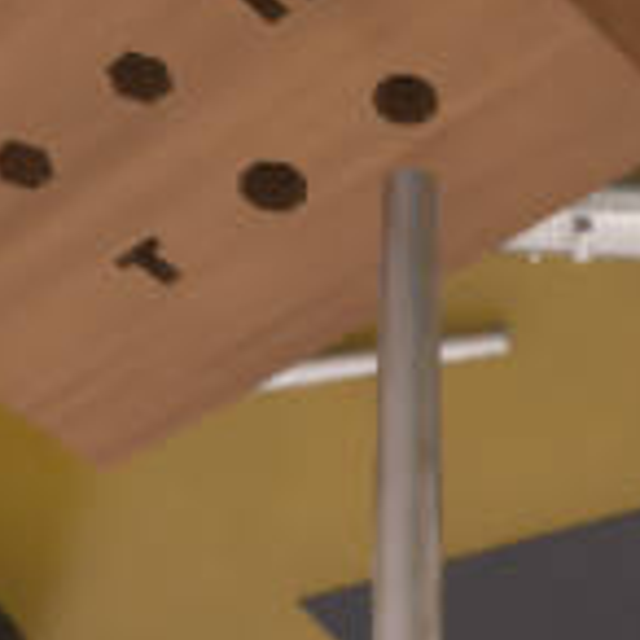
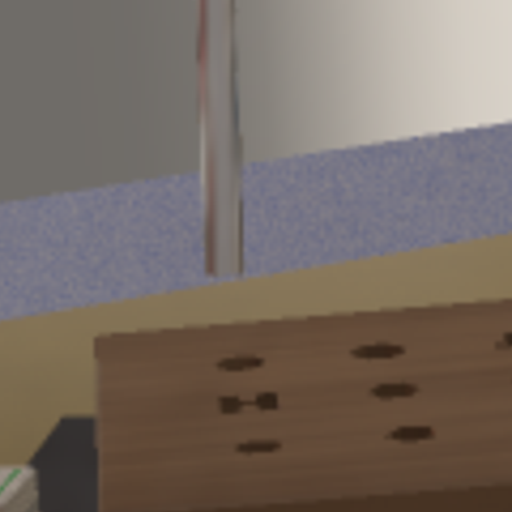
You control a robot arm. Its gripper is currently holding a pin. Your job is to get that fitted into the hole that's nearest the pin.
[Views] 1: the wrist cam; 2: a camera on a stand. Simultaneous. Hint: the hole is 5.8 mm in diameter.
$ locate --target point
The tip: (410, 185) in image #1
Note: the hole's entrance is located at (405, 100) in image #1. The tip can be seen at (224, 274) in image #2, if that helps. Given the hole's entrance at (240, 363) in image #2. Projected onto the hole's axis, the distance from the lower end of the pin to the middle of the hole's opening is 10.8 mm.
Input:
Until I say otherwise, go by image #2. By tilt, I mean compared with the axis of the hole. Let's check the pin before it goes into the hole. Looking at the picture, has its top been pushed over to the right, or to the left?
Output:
Right
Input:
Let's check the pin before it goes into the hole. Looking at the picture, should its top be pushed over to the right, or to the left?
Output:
Left
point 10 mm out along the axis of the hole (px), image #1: (396, 177)
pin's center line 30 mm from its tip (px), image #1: (408, 522)
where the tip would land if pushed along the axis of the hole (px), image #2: (232, 362)
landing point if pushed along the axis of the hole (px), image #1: (420, 101)
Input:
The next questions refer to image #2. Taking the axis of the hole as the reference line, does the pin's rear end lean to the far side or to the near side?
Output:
far side
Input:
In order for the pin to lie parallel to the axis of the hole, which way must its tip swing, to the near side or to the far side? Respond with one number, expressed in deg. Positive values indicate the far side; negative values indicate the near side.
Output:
9.5
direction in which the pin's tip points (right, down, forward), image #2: [0.04, 1.00, 0.02]
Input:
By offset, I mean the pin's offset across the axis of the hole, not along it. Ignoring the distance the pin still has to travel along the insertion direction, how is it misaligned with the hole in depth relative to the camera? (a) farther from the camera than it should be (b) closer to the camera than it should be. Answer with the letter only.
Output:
a
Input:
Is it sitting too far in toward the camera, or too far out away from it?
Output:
Too far out away from it
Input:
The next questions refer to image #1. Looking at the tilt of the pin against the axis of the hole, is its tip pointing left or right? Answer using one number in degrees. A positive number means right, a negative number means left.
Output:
-4.7
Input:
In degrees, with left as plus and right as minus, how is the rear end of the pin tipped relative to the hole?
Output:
-4.7°
